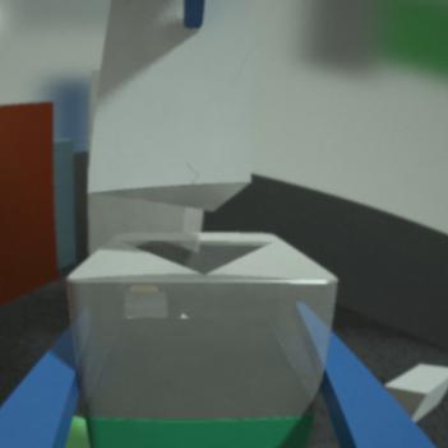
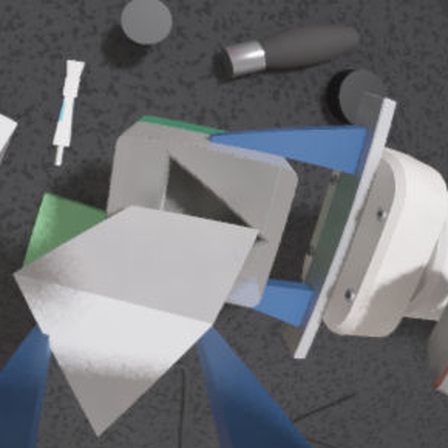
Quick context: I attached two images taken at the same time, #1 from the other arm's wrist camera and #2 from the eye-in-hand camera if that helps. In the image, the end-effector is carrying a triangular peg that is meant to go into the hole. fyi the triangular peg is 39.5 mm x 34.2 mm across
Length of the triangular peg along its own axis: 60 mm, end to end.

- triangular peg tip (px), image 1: (181, 196)
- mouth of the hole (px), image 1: (198, 248)
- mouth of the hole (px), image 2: (193, 225)
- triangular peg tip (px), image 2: (189, 252)
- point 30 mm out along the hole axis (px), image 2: (190, 264)
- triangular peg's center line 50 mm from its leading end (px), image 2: (123, 326)
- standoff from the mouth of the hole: 13.1 mm
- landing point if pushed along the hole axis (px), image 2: (191, 236)
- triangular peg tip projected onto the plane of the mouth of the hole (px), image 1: (182, 248)

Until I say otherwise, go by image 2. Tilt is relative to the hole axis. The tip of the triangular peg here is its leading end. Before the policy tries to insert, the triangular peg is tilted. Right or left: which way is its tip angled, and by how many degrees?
Right, 14 degrees

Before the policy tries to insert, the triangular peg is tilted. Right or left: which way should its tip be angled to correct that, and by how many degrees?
Left, 14 degrees

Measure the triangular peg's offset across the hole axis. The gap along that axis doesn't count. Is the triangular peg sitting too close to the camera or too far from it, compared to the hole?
Too far

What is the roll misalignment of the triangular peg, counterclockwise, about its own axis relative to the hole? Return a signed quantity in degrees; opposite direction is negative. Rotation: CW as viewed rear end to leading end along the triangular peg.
36

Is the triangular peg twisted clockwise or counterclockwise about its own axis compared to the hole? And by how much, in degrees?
counterclockwise, 36 deg

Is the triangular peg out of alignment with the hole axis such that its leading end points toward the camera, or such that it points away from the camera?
away

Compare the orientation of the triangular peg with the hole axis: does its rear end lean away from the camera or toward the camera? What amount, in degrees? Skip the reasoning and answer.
toward, 4 deg

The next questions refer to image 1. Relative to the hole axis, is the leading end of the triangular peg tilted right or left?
left

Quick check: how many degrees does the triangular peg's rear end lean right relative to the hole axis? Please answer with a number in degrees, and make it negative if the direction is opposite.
2
